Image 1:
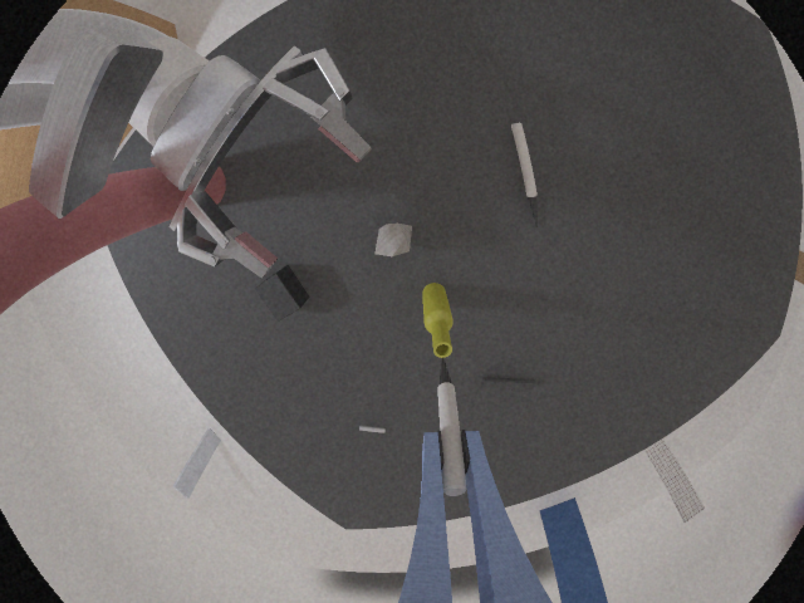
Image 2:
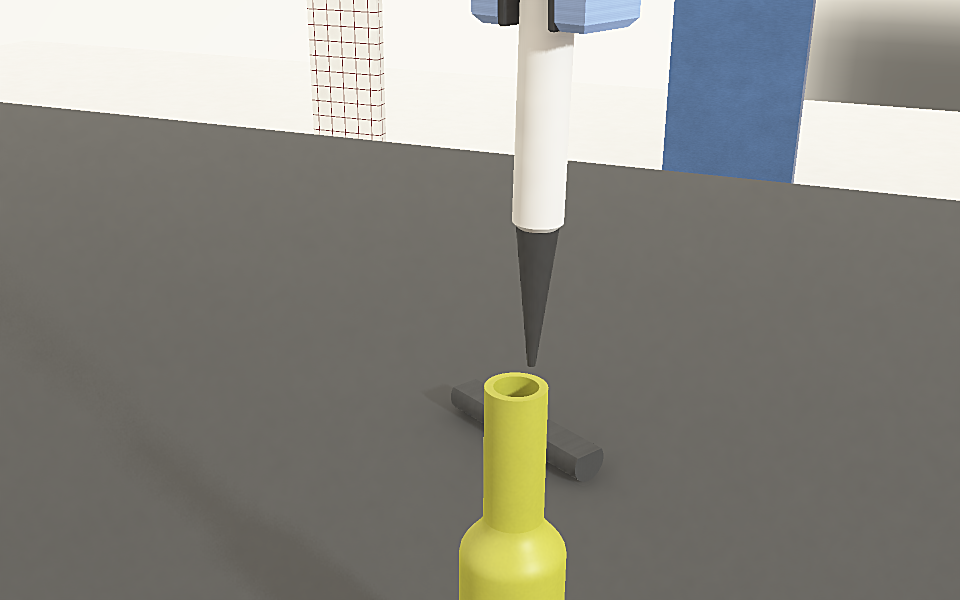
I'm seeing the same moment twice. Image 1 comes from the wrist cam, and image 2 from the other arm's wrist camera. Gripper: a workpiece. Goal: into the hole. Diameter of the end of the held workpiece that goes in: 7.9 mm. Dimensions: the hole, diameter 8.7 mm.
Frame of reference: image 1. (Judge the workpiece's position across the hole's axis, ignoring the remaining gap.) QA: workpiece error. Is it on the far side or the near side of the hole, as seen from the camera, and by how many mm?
Far side, 4.2 mm
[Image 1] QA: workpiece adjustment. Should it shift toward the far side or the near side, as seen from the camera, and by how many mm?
Near side, 4.2 mm
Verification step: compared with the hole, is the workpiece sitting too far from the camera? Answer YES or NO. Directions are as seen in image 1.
YES
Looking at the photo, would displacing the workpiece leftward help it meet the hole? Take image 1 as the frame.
No
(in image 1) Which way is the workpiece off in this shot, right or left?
It's off to the left.
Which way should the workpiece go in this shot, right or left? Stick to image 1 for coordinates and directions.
It should go right.
